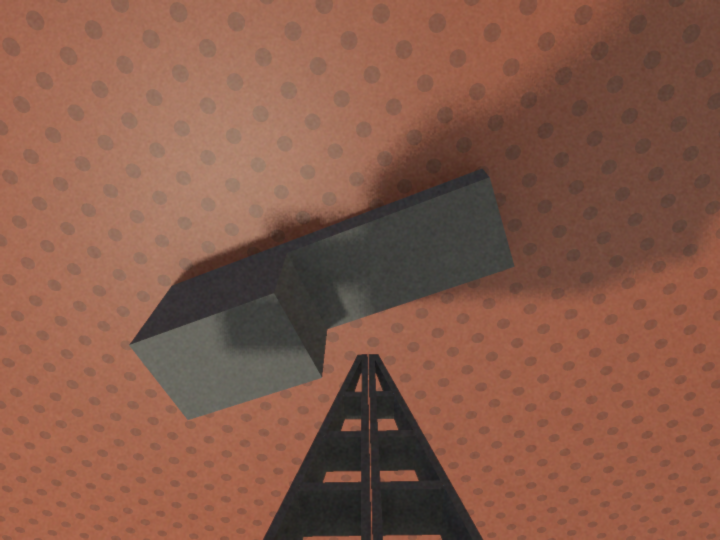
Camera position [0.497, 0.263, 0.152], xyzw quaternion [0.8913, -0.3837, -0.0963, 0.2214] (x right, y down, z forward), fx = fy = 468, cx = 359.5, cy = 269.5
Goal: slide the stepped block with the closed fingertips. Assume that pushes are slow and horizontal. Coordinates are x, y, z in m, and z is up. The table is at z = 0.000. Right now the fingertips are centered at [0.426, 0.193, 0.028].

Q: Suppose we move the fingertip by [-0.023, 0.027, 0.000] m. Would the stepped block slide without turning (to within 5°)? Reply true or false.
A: false

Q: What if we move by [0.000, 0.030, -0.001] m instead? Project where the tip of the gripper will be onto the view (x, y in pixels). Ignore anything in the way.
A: [300, 305]

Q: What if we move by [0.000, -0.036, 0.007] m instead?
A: [442, 428]
